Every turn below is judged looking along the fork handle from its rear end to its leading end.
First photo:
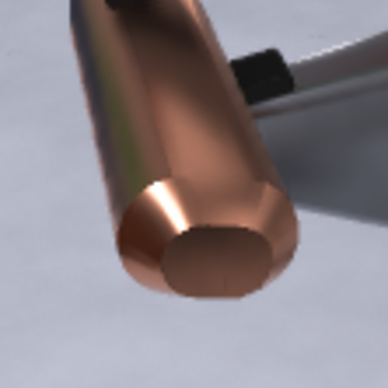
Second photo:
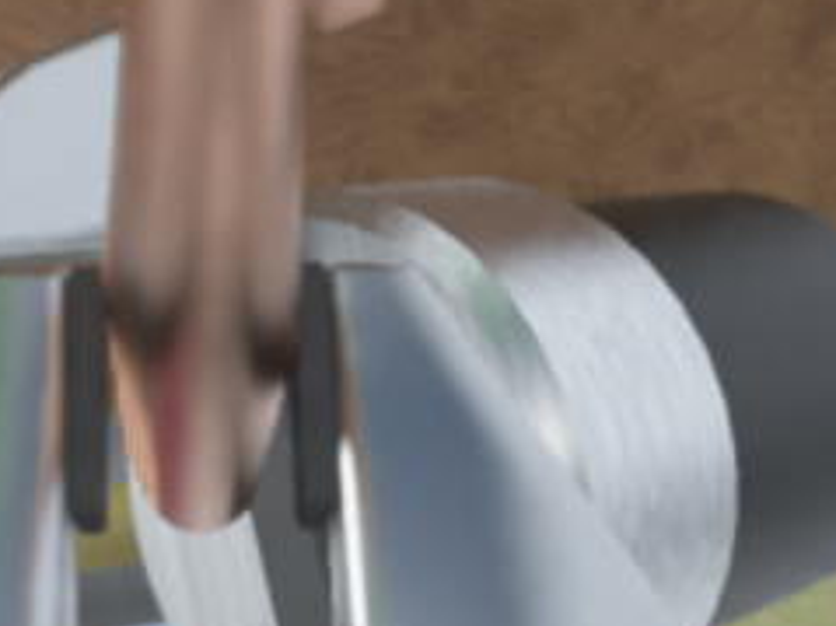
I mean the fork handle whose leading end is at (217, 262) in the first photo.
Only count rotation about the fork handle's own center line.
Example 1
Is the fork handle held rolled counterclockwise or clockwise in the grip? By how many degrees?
23.6° counterclockwise
